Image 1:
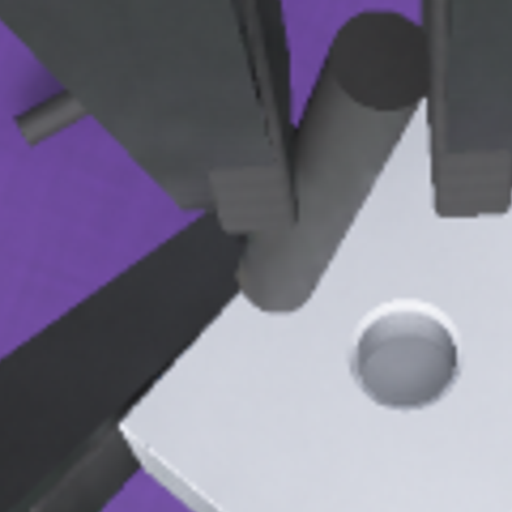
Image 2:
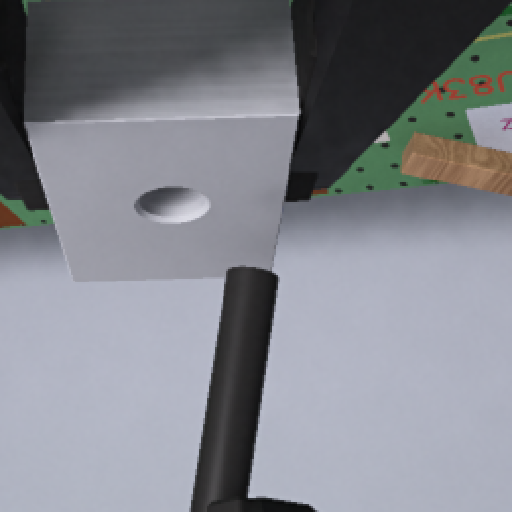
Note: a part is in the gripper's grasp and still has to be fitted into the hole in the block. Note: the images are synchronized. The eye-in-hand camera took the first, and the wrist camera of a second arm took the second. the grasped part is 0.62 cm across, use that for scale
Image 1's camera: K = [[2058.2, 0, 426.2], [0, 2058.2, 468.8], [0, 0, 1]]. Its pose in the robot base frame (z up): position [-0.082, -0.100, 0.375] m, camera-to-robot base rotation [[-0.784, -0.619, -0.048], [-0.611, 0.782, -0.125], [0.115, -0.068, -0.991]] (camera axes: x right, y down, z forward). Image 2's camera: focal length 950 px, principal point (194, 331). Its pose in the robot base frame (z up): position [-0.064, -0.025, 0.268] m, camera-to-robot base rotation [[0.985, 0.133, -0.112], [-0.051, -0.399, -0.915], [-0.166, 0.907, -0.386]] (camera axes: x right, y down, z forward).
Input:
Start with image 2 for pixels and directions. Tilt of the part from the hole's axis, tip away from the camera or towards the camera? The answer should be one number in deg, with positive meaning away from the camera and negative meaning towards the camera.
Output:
-6
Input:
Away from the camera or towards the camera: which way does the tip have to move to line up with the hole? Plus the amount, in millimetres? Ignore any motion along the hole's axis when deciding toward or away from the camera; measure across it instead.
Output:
3.8 mm away
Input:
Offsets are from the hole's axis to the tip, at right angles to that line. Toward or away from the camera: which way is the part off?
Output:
Toward the camera
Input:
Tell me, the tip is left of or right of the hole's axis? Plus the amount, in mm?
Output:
9.4 mm right
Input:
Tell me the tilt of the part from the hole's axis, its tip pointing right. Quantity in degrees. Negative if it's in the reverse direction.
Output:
11
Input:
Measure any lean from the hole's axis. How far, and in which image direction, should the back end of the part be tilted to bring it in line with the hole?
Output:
11° to the right
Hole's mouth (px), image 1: (406, 355)
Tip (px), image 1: (277, 275)
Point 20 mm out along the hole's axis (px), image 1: (401, 275)
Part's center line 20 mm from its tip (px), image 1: (318, 191)
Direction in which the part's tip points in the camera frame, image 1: [-0.21, 0.20, 0.96]
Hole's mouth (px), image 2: (172, 205)
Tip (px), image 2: (252, 274)
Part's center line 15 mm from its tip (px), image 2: (234, 399)
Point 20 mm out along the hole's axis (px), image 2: (176, 355)
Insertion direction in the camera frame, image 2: [-0.04, -0.94, 0.35]
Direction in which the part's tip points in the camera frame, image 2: [0.15, -0.96, 0.23]
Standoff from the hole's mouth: 11.7 mm
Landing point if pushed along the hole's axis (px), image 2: (247, 187)
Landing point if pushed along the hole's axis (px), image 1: (288, 322)
